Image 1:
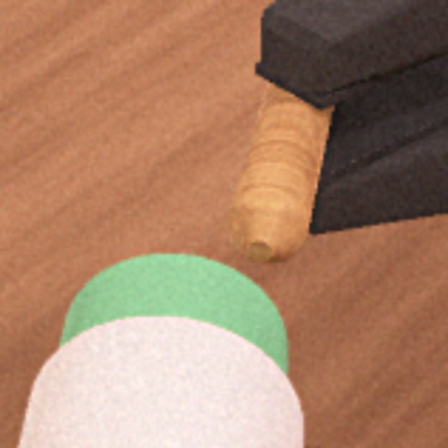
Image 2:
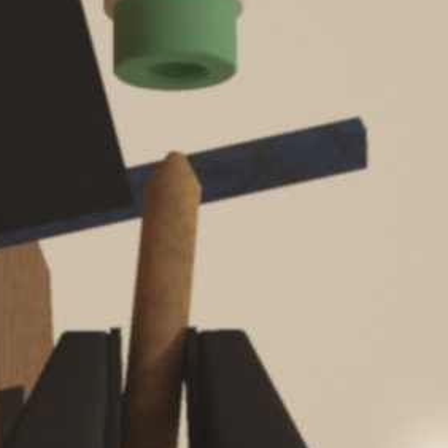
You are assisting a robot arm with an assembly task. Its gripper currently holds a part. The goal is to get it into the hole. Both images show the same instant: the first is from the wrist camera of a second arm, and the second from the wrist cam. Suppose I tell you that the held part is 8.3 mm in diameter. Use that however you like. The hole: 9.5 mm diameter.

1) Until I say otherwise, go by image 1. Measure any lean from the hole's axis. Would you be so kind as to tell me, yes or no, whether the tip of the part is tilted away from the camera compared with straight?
No
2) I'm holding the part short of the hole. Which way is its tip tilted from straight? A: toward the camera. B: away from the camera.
A
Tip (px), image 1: (260, 251)
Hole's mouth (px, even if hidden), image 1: (175, 342)
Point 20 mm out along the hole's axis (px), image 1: (190, 216)
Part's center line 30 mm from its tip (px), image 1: (292, 124)
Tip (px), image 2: (176, 153)
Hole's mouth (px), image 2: (175, 73)
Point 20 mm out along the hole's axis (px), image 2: (177, 194)
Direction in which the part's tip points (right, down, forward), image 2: [0.10, -0.96, 0.26]
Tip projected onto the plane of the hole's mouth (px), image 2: (174, 58)
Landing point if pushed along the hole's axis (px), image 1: (255, 349)
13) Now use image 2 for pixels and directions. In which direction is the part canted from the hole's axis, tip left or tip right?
Right
